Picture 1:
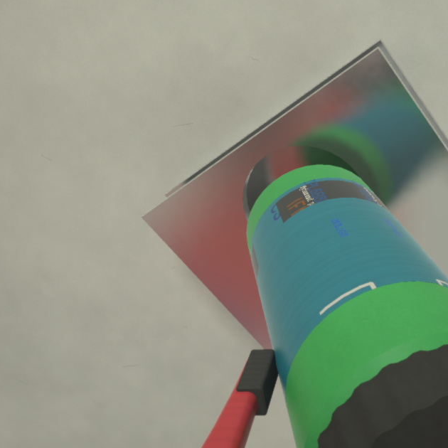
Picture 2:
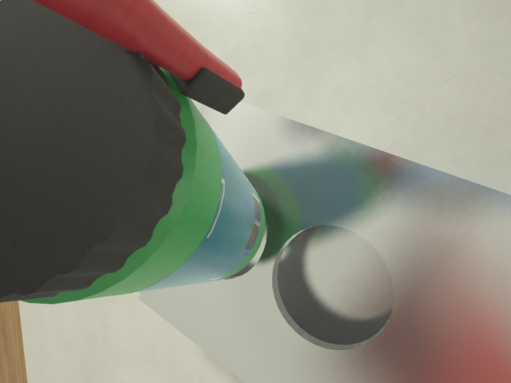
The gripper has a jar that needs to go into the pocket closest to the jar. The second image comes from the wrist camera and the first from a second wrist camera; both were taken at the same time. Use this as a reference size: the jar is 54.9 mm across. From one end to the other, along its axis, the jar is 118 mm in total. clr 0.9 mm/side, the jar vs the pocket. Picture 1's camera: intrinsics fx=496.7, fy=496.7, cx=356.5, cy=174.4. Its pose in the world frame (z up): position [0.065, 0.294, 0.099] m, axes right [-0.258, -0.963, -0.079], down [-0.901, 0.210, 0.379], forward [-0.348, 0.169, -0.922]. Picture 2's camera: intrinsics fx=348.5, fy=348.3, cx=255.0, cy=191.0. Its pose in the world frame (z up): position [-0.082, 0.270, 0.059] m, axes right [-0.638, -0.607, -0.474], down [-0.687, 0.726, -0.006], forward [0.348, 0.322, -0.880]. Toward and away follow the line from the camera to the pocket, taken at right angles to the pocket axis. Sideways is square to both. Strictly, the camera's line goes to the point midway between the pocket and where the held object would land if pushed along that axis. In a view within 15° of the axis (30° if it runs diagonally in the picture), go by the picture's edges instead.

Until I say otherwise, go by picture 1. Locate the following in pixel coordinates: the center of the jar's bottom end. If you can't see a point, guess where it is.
x=313, y=225

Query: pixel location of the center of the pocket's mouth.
x=305, y=206

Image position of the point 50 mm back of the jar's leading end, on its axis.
x=350, y=295

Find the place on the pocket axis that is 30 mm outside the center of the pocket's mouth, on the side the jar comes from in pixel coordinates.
x=291, y=239

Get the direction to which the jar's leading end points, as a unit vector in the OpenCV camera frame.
[-0.31, -0.36, 0.88]

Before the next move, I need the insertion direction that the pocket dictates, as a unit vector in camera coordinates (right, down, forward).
[0.08, -0.38, 0.92]

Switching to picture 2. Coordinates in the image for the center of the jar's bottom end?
x=209, y=223

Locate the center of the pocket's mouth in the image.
x=220, y=226

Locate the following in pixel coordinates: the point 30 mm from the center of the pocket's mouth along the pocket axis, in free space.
x=183, y=231

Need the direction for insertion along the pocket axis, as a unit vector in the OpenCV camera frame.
[0.47, 0.01, 0.88]

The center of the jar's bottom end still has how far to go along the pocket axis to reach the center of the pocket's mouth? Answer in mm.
17.6 mm

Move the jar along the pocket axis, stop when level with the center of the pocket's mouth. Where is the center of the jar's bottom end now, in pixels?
x=229, y=220

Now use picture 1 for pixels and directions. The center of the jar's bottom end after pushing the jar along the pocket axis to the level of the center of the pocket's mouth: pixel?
x=320, y=206

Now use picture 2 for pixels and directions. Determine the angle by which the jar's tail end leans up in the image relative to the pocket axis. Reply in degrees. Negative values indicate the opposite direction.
9

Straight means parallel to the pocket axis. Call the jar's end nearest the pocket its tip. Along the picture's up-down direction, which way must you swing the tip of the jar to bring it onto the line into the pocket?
Upward

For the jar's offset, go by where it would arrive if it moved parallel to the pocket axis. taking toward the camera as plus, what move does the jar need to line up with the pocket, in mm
-6.3 mm

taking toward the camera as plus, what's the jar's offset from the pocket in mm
+6.3 mm

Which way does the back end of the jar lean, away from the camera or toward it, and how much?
Toward the camera, 21 degrees.

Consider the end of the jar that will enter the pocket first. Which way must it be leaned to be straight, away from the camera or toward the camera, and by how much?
Toward the camera, 21°

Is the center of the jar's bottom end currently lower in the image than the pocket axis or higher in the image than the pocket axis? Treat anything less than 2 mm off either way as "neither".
higher

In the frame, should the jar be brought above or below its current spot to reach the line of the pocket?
Below

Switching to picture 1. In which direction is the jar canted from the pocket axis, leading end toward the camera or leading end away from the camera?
away

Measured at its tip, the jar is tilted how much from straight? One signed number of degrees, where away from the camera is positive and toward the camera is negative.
+8°
